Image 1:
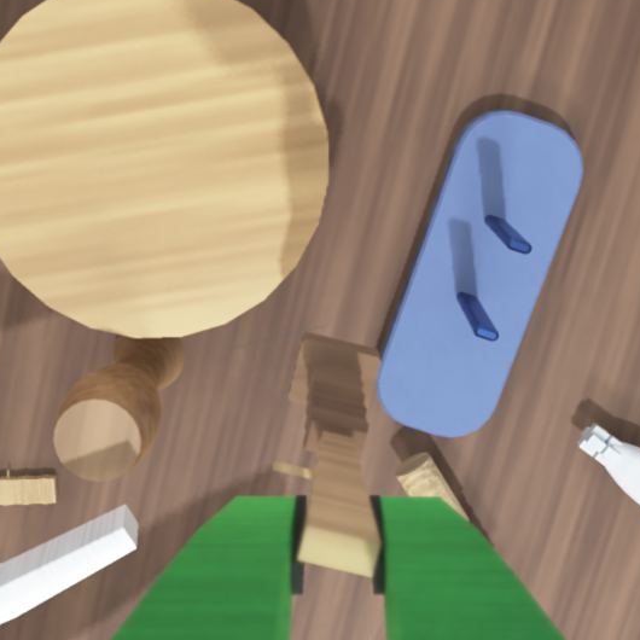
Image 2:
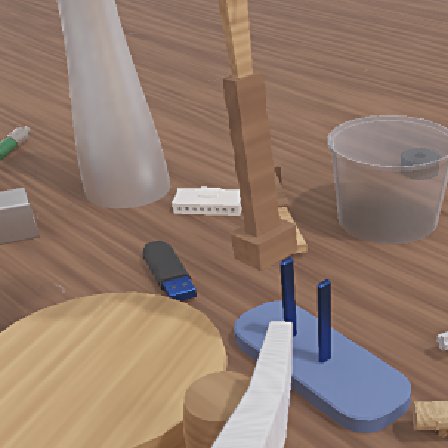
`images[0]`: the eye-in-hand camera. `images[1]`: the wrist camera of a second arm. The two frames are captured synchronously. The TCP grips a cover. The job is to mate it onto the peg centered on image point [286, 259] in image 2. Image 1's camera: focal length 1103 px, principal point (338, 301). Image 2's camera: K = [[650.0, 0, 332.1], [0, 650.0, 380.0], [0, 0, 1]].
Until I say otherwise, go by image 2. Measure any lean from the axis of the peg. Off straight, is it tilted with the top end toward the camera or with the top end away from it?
Top away
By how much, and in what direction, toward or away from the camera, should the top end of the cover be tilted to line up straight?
2° toward the camera
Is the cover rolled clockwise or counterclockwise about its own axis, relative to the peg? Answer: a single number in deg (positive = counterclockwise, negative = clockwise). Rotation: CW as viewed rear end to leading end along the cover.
4
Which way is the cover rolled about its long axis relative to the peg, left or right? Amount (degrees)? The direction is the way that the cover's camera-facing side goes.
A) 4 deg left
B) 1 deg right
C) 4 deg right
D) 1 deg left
C
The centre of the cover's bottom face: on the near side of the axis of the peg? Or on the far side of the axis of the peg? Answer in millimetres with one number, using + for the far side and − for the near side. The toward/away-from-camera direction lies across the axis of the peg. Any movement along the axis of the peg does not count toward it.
-43.7
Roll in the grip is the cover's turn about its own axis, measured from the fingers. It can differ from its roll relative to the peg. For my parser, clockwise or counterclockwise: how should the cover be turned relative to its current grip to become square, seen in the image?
counterclockwise
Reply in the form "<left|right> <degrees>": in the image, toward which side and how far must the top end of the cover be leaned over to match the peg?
right 3
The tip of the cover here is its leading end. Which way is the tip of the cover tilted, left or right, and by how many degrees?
Right, 3 degrees
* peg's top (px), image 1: (519, 246)
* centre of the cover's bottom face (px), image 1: (334, 369)
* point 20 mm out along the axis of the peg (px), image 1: (536, 263)
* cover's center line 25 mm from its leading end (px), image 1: (335, 401)
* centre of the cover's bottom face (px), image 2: (266, 254)
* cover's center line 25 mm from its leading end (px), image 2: (255, 171)
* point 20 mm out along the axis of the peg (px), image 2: (283, 210)
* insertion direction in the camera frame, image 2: [0.00, 0.74, 0.67]
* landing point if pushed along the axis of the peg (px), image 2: (272, 333)
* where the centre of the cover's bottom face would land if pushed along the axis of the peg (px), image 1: (334, 332)
